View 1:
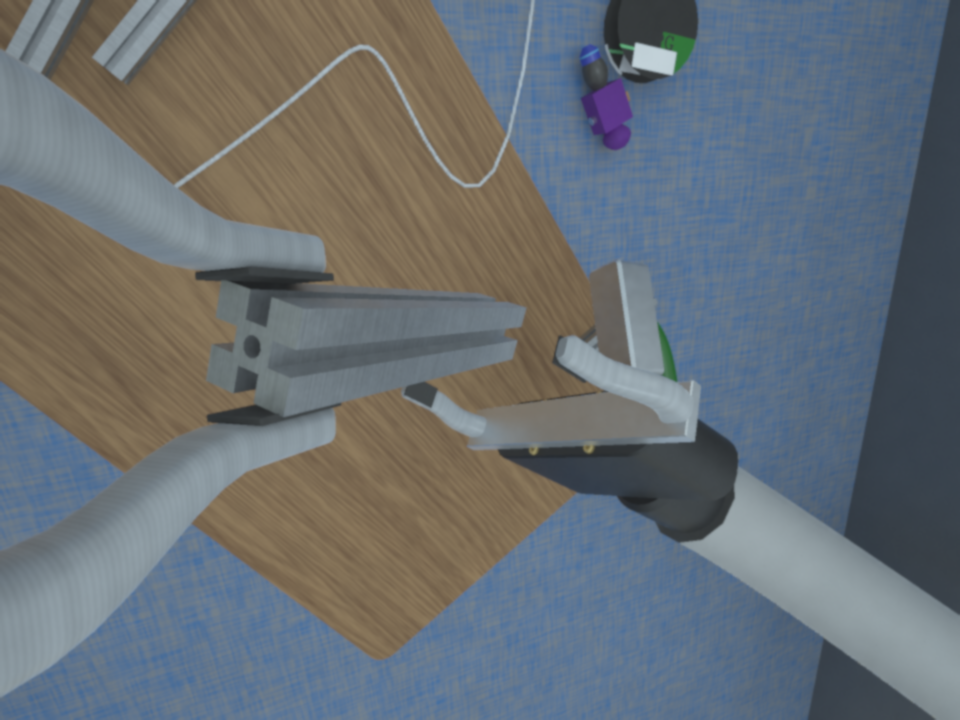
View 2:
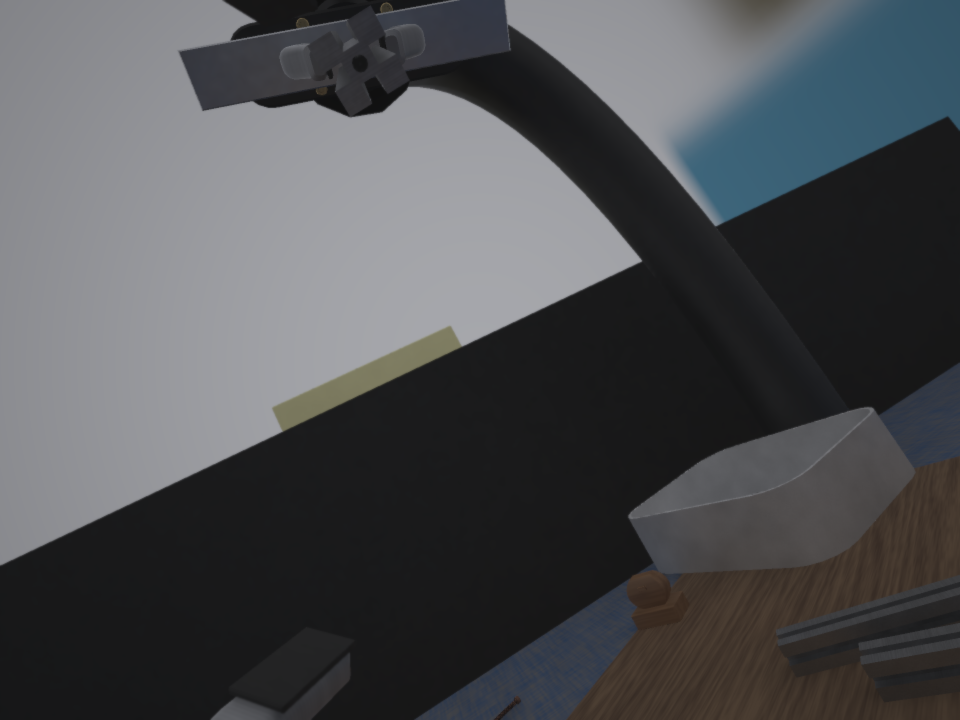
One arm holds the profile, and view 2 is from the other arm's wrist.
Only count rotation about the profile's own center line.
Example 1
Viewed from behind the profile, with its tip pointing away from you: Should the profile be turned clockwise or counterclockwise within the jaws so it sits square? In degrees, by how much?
counterclockwise, 18.2°
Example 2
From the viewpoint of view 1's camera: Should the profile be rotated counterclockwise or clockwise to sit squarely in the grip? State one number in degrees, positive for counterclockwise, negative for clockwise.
18.2
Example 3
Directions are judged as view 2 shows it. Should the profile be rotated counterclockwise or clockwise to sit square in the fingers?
clockwise
